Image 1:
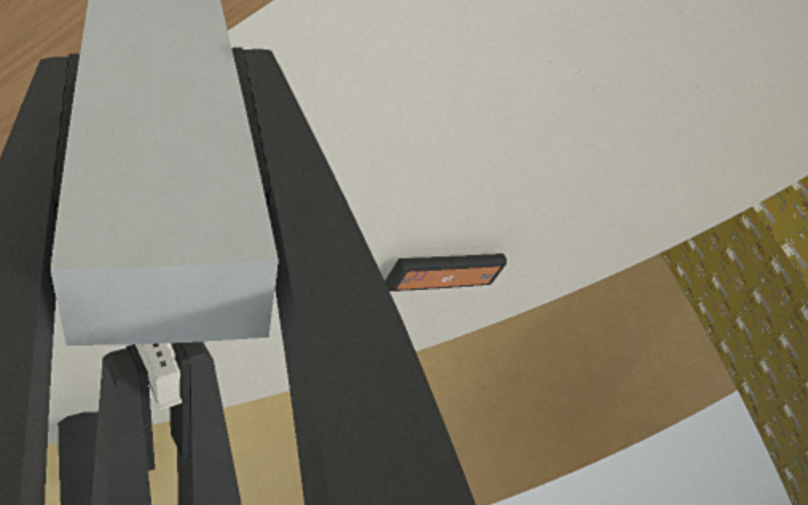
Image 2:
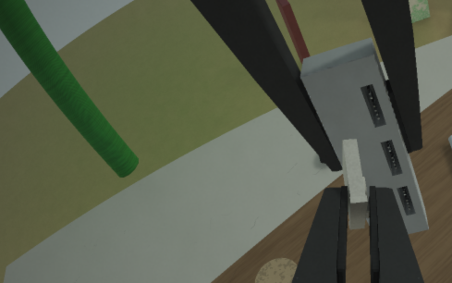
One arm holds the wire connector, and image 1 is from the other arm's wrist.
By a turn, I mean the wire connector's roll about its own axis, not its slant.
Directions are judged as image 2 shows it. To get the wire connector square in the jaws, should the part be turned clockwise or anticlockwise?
Anticlockwise
